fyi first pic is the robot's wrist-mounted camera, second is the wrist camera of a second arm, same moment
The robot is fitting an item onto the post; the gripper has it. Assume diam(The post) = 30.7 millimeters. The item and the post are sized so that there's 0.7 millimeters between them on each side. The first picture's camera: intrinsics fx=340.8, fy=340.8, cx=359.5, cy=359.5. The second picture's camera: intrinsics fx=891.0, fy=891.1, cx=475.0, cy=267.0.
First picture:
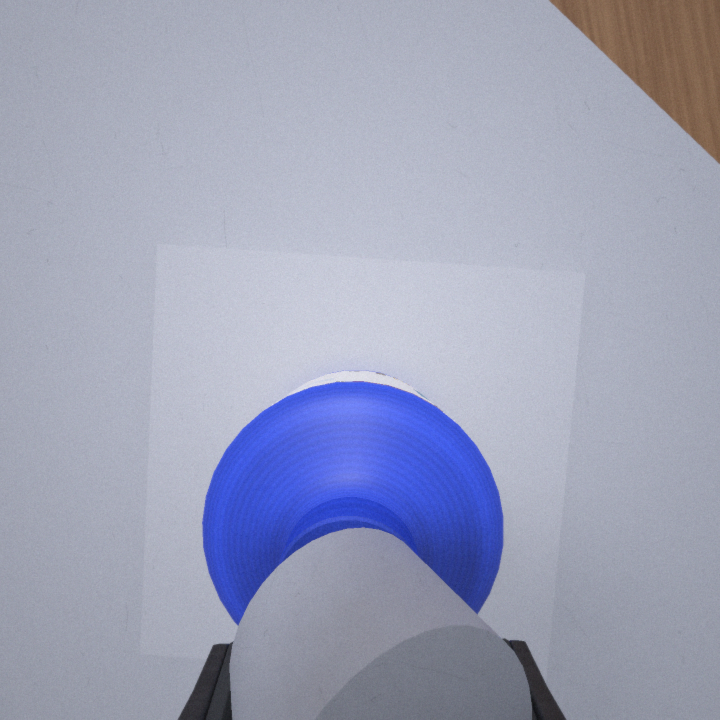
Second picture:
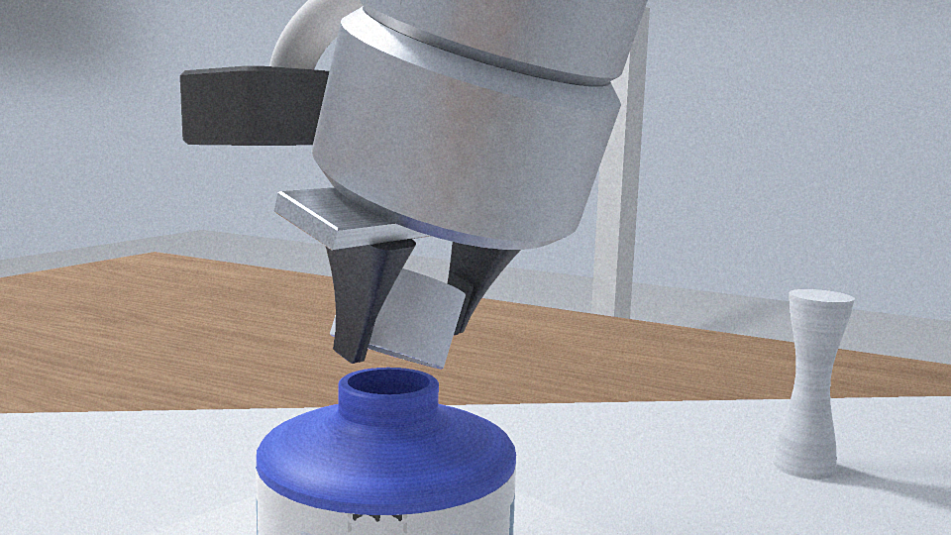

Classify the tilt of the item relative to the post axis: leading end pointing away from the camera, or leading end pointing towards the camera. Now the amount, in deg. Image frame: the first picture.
Away, 2°
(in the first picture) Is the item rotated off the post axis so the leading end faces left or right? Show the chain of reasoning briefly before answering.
Leading end at (340, 631)
10 mm back along its center line: (364, 683)
If it were straight, that would be at (335, 689)
The difference has a component of 28.6 px right
At about 6.89 px/mm, that's 28.6 / 6.89 = 4.2 mm
Its back end leans asin(4.2 / 10) = 25° that way, so its leading end points left
So: Left
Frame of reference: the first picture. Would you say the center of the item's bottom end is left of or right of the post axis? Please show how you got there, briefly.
Leading end at (340, 631), post at (349, 591)
Gap along the axis ≈ 9.5 mm
Pushed straight on, it lands at (343, 591)
Its miss has a component of 5.8 px left
Scale that way ≈ 4.97 px/mm
Offset = 5.8 / 4.97 = 1.2 mm
So: Left
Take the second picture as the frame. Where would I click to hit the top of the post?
(388, 381)
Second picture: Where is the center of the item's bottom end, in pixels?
(386, 352)
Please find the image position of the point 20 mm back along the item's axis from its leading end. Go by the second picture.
(406, 289)
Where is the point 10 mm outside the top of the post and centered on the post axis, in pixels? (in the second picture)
(389, 349)
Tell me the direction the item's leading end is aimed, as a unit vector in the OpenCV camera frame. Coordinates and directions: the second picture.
[-0.29, 0.95, -0.16]
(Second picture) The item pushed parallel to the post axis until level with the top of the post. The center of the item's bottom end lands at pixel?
(386, 382)
